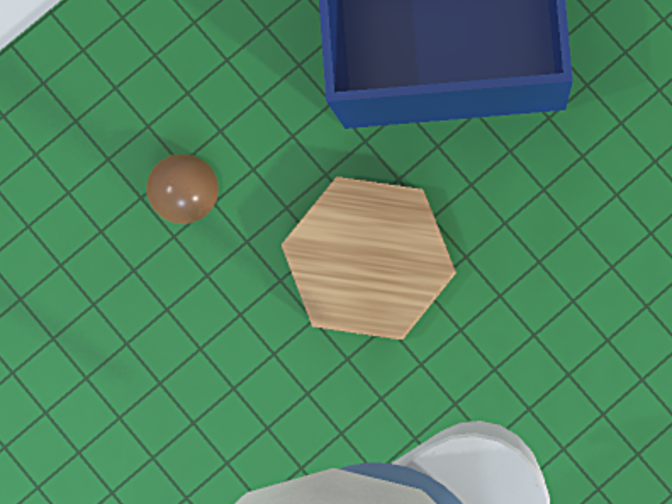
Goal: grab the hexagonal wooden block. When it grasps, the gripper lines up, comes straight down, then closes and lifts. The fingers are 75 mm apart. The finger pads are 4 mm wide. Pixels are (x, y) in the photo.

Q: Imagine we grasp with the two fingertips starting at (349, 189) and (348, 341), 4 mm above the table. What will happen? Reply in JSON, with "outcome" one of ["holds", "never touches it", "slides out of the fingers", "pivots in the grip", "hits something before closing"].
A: {"outcome": "hits something before closing"}
